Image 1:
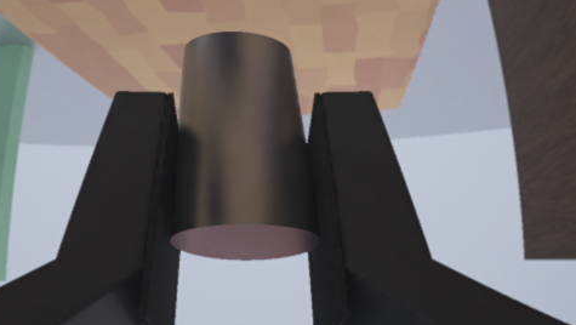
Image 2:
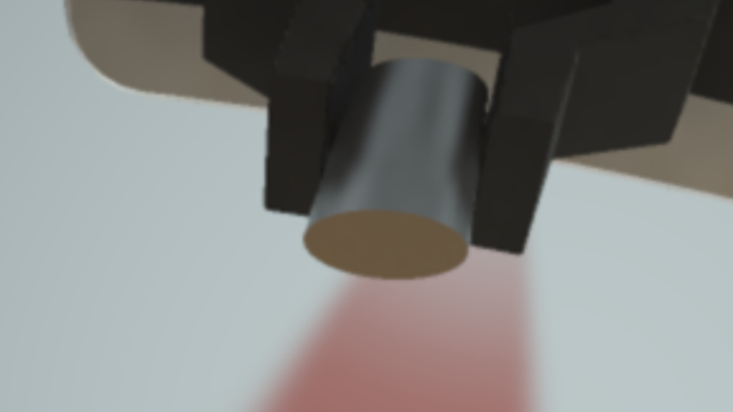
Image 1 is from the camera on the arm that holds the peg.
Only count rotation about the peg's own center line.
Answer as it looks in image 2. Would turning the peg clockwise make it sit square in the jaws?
yes
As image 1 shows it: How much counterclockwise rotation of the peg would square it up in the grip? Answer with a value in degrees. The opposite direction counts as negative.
6.5
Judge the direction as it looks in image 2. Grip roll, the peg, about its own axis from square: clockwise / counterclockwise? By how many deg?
6.5 deg counterclockwise
